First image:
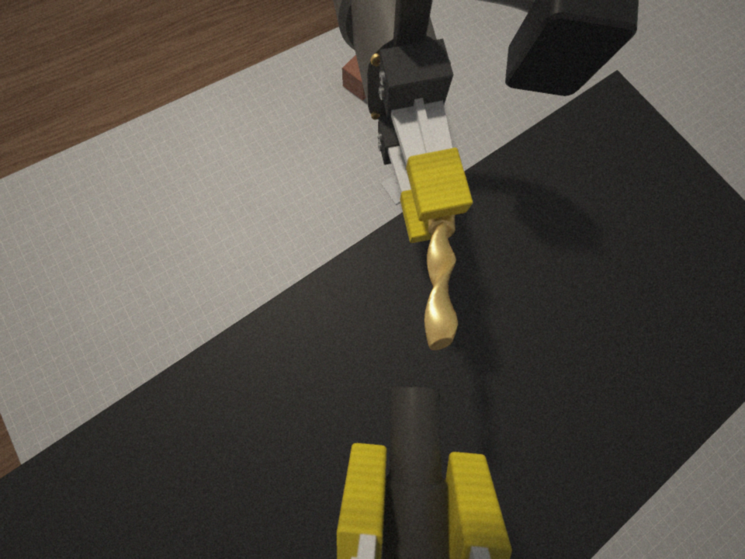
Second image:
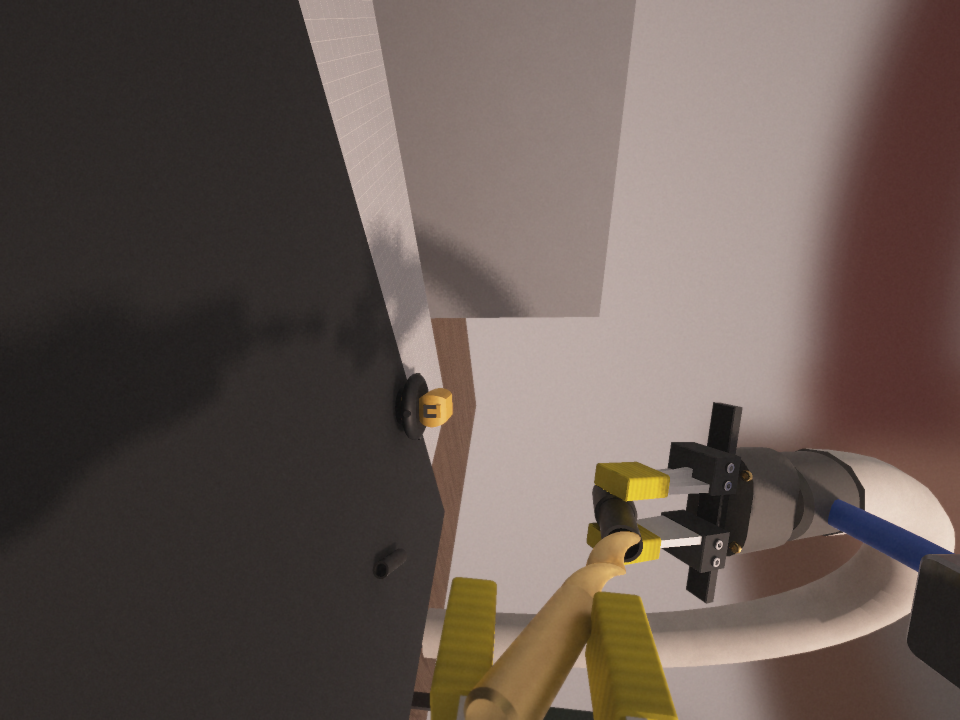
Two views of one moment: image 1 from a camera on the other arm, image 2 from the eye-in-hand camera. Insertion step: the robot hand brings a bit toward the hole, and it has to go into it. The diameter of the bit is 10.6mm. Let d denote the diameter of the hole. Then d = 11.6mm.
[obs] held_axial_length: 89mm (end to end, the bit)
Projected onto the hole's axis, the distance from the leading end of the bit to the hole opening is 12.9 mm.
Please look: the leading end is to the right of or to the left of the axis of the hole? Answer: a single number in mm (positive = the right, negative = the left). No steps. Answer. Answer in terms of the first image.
7.8
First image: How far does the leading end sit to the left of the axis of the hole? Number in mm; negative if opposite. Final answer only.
-7.8
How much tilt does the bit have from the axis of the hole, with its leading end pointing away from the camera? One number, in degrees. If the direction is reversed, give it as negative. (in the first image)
-20
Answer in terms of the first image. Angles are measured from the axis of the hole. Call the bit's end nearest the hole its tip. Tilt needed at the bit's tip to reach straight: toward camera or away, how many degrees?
Away, 20°
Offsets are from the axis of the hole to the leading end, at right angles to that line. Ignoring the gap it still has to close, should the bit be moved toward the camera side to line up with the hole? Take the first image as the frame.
Yes
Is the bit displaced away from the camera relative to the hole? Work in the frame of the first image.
Yes
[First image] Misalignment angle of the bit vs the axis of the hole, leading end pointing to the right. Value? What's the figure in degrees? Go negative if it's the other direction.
-2
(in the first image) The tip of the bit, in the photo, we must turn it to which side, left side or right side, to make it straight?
right
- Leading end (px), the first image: (440, 344)
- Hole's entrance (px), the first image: (415, 387)
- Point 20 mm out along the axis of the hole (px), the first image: (414, 319)
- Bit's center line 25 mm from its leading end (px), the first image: (441, 279)
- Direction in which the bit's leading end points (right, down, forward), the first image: [-0.13, 0.80, -0.59]
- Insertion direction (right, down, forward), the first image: [-0.04, 0.95, -0.30]
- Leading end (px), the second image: (624, 539)
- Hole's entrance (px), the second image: (622, 543)
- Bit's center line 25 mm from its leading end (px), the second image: (604, 567)
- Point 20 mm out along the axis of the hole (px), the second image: (629, 575)
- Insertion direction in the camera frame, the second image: [0.21, -0.08, 0.97]
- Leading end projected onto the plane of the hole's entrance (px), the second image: (620, 521)
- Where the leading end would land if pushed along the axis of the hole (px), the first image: (442, 388)
